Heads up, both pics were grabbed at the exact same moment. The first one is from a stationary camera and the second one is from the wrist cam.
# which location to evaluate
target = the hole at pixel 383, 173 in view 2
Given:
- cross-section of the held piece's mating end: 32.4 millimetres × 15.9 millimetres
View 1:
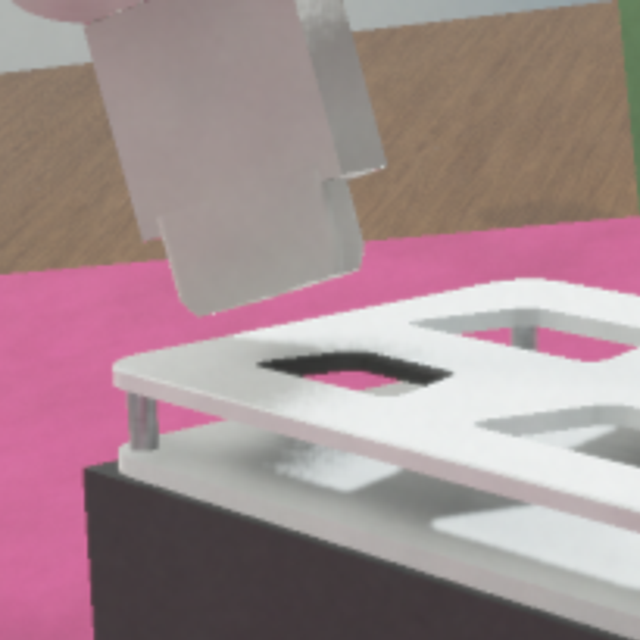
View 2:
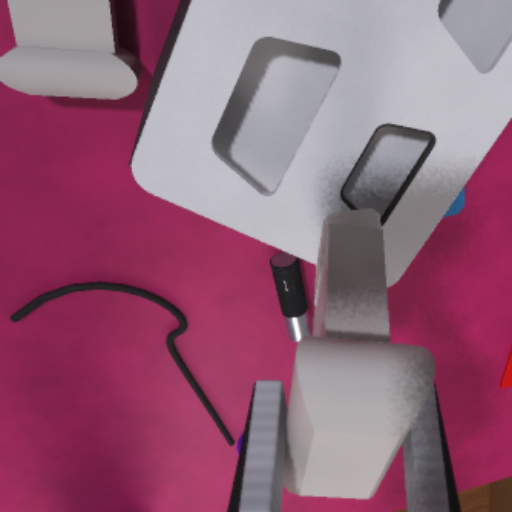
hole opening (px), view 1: (361, 370)
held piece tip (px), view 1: (287, 291)
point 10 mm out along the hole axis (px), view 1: (360, 307)
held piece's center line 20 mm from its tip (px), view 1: (254, 170)
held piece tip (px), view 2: (345, 241)
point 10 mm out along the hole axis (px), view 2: (389, 185)
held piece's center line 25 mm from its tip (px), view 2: (345, 304)
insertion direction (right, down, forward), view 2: [-0.10, -0.52, 0.85]
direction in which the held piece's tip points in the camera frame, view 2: [0.01, -0.75, 0.66]
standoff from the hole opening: 9.4 mm
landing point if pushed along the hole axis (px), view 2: (342, 228)
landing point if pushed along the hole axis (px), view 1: (289, 348)
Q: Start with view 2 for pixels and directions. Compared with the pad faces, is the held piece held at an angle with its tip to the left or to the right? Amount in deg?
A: 0 degrees
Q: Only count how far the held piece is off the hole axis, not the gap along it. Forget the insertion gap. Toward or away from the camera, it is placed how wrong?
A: Too far away from the camera
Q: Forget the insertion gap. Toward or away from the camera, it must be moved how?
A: Toward the camera
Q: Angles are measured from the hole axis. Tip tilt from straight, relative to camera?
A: 15° toward the camera.
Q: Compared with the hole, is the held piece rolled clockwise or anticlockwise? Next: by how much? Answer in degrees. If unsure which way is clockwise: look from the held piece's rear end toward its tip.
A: 22 degrees anticlockwise
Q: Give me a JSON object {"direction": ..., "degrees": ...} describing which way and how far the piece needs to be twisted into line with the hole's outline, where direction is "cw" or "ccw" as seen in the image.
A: {"direction": "cw", "degrees": 22}
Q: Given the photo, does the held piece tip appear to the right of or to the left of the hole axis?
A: left
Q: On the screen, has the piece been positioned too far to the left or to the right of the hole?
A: It has been positioned too far to the left.
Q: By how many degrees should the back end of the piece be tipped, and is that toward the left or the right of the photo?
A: 11°, toward the right.
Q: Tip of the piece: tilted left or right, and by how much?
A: Right by 11°
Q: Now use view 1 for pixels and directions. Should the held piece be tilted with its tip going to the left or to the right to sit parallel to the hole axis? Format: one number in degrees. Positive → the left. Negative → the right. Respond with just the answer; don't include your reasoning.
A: 13
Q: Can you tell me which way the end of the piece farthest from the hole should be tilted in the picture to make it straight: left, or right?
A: Right
